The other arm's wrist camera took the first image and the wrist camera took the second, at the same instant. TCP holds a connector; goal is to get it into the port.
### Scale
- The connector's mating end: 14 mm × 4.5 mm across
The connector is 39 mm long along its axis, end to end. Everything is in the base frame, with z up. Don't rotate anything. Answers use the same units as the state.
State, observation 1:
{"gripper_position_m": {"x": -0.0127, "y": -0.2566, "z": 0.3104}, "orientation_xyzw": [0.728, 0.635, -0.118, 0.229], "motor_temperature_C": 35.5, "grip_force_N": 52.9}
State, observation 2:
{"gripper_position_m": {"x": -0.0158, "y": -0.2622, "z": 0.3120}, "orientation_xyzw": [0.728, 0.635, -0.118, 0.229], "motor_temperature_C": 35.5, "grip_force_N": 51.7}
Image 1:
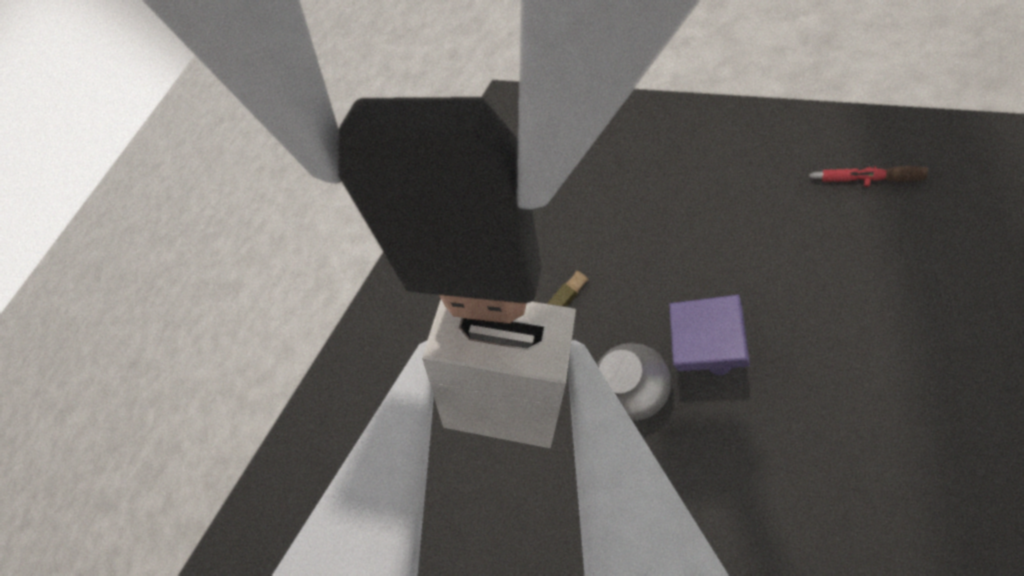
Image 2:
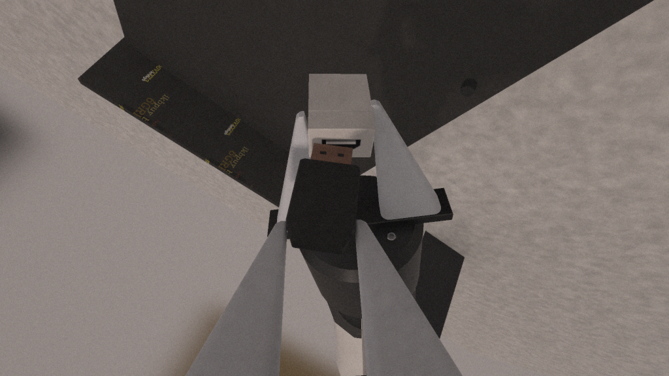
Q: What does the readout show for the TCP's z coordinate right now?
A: 0.3120
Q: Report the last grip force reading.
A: 51.7 N
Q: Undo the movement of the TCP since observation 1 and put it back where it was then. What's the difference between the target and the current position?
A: {"x": 0.0031, "y": 0.0056, "z": -0.0016}
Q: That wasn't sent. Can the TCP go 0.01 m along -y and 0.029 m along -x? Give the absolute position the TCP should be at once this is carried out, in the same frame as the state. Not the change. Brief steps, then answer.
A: Now at {"x": -0.0158, "y": -0.2622, "z": 0.3120}
Move by {"x": -0.0290, "y": -0.0100, "z": 0.0000}
x: -0.0158 - 0.0290 = -0.0448
y: -0.2622 - 0.0100 = -0.2722
z: 0.3120 + 0.0000 = 0.3120
So: {"x": -0.0448, "y": -0.2722, "z": 0.3120}
